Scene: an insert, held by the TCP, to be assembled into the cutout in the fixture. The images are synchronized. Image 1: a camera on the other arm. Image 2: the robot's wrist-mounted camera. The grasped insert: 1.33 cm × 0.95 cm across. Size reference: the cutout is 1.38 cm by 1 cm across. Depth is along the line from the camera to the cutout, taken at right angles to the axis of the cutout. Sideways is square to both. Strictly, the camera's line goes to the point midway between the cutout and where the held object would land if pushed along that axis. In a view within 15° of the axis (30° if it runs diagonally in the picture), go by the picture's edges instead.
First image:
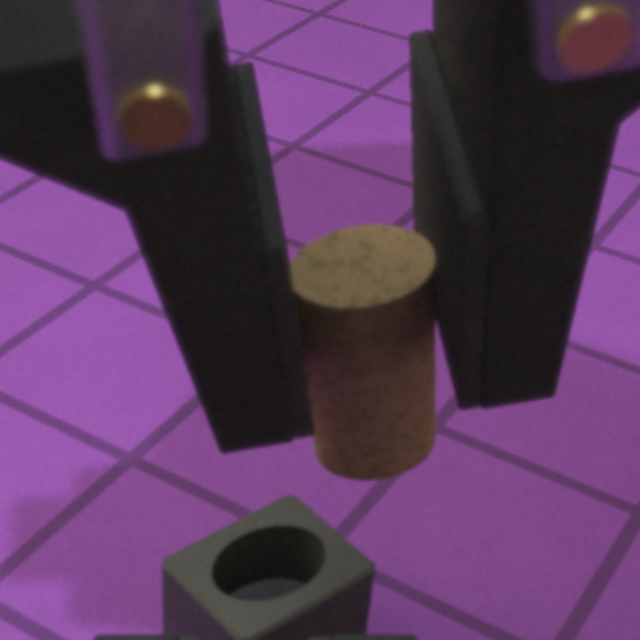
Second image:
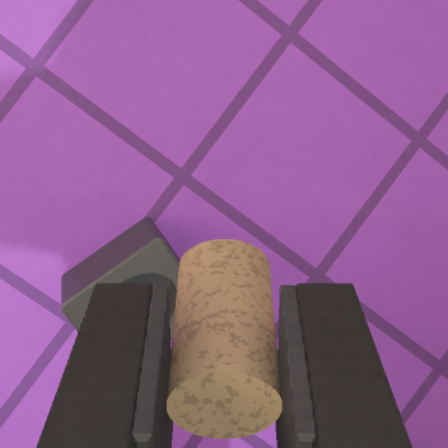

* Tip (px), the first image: [375, 442]
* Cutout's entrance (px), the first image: [269, 561]
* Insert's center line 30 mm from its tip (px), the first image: [361, 265]
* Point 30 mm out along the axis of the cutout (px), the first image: [284, 335]
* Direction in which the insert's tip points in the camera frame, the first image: [0.12, 0.54, 0.83]
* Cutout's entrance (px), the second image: [137, 309]
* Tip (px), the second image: [224, 267]
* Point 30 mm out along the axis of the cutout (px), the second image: [159, 383]
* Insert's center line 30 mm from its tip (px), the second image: [224, 405]
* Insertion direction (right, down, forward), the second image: [-0.19, -0.11, 0.98]
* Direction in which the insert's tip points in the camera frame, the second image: [0.00, -0.39, 0.92]
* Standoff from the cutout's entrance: 9 mm
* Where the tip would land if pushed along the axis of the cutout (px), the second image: [212, 252]
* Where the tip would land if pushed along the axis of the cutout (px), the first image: [366, 505]

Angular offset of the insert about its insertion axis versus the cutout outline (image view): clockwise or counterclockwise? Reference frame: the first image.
clockwise

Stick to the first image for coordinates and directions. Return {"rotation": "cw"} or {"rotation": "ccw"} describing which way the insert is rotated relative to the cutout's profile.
{"rotation": "cw"}

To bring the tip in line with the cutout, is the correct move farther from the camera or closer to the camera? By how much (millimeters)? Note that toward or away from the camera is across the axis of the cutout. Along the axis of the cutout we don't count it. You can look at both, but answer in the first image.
Closer, 11 mm

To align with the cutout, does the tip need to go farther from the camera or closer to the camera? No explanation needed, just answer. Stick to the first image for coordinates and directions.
Closer

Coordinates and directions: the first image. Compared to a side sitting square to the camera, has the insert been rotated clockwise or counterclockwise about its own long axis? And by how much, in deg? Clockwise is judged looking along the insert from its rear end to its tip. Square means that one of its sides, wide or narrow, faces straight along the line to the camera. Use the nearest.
Counterclockwise, 6.4 degrees

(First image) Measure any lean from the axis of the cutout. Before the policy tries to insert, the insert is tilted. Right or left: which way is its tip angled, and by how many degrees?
Right, 7.2 degrees

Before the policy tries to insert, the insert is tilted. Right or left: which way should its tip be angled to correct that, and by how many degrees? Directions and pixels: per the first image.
Left, 7.2 degrees

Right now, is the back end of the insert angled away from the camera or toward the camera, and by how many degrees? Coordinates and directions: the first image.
Toward the camera, 18.6 degrees

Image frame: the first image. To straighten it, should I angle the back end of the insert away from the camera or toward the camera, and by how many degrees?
Away from the camera, 18.6 degrees

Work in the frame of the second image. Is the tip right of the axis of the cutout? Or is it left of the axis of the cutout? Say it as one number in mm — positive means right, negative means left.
14

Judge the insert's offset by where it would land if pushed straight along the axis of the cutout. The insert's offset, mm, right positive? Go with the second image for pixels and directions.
14 mm
